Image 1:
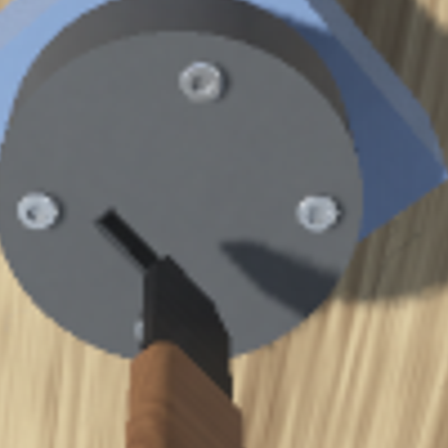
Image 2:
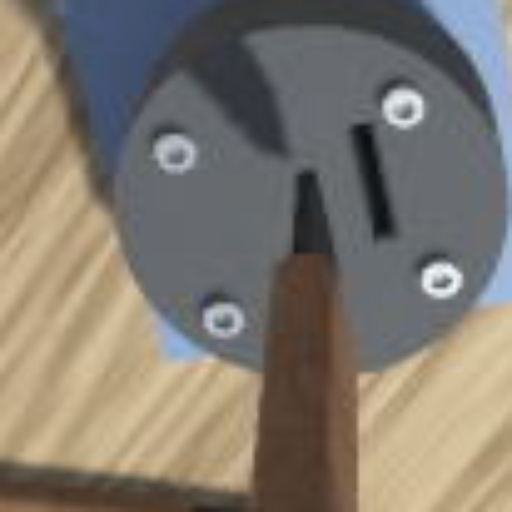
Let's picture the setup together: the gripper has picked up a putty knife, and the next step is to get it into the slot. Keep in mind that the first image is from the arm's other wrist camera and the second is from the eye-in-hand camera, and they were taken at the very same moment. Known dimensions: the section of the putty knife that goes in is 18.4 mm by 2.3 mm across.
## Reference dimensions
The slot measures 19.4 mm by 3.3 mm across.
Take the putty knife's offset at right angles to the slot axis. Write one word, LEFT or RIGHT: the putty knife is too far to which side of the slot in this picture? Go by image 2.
LEFT
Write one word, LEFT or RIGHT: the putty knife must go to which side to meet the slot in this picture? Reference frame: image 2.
RIGHT
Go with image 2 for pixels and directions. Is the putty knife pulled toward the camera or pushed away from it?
pulled
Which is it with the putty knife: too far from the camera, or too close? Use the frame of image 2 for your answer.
Too close to the camera, 1.9 mm.
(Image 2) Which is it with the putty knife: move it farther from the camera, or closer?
Move it farther from the camera, 1.9 mm.
